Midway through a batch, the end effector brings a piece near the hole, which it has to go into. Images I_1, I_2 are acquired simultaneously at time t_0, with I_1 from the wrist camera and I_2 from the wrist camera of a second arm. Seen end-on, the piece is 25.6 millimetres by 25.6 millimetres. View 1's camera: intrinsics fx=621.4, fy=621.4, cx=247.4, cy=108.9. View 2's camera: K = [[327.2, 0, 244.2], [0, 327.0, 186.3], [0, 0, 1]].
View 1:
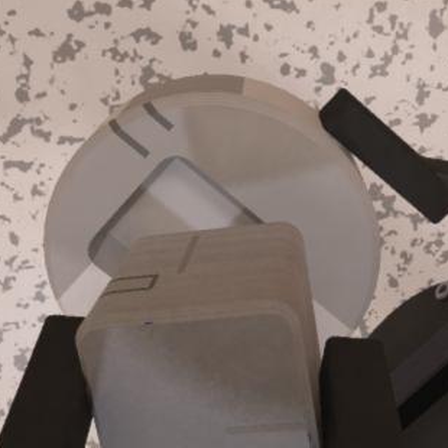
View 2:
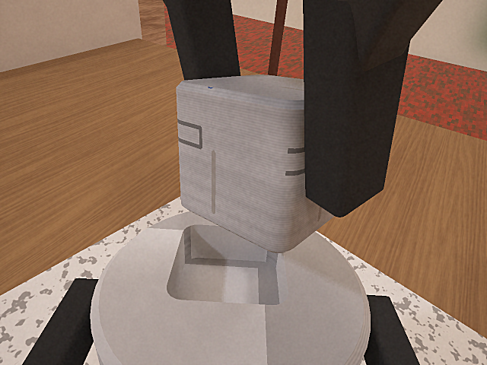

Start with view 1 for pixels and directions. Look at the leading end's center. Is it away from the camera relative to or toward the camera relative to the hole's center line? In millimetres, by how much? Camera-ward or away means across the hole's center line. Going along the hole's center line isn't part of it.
Toward, 2 mm

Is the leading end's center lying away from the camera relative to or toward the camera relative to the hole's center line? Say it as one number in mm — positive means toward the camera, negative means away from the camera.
2

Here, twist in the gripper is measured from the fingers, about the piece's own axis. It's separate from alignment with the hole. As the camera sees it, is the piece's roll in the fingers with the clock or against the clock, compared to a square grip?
against the clock

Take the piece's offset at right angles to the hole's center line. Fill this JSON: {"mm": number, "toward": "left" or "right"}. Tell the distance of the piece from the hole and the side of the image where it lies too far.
{"mm": 9, "toward": "right"}

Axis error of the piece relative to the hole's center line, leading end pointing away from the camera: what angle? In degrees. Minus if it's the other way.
1

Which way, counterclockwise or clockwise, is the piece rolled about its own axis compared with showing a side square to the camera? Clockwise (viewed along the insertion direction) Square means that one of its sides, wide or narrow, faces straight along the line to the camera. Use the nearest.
Counterclockwise

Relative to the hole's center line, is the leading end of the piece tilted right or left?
Right
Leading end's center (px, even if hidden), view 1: [227, 305]
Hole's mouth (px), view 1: [183, 248]
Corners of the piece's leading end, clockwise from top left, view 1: [136, 240], [294, 223], [316, 369], [165, 381]
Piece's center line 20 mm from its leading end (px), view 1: [205, 393]
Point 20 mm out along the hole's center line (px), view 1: [167, 310]
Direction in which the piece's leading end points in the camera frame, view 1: [0.10, -0.21, 0.97]
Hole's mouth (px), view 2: [230, 259]
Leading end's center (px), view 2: [265, 206]
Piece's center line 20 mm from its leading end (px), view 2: [272, 107]
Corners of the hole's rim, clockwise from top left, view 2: [185, 223], [280, 229], [290, 306], [162, 298]
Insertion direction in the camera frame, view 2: [-0.06, 0.87, 0.49]
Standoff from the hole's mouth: 20 mm
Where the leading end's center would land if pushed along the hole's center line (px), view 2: [257, 279]
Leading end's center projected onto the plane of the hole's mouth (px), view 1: [233, 244]

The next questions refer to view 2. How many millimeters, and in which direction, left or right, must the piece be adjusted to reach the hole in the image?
7 mm, left

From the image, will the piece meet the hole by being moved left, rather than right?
Yes
